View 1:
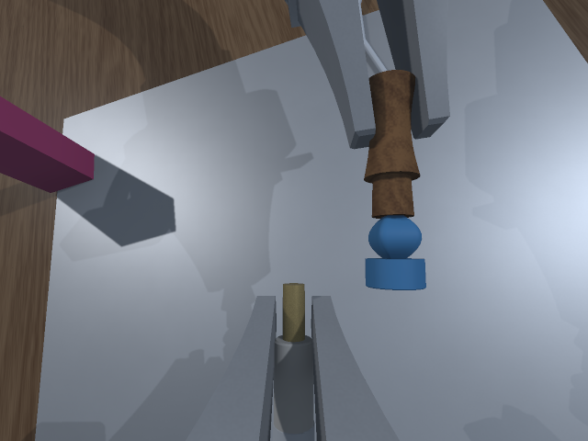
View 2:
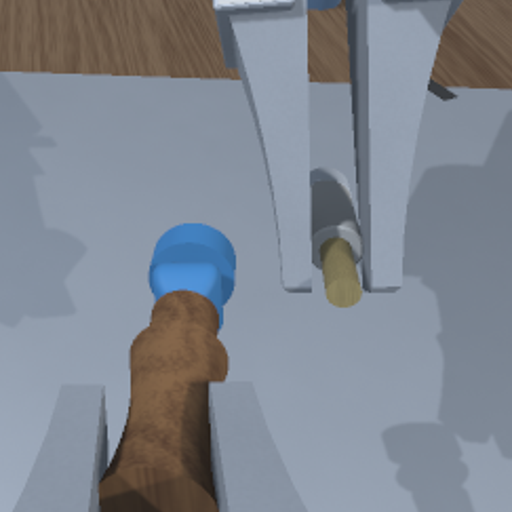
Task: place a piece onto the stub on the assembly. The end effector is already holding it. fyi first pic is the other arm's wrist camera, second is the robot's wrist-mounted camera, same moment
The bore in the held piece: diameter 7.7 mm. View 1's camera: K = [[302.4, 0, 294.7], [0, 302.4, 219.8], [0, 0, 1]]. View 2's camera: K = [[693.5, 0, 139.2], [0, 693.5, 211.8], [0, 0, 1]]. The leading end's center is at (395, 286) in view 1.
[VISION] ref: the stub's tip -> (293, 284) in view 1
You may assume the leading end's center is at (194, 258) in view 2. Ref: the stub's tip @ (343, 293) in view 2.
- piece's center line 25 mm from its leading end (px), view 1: (392, 207)
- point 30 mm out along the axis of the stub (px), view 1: (293, 197)
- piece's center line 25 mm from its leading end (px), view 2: (183, 328)
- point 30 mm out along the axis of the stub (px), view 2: (362, 388)
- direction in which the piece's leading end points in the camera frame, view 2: [0.15, -0.46, 0.88]
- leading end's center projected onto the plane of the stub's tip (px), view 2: (194, 258)
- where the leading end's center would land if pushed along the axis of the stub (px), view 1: (395, 287)
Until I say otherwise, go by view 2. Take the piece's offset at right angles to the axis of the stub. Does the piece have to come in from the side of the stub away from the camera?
No
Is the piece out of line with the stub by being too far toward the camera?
Yes
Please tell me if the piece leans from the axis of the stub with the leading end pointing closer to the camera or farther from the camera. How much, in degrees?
0°
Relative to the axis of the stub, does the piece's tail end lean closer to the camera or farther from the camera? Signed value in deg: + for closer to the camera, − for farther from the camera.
0
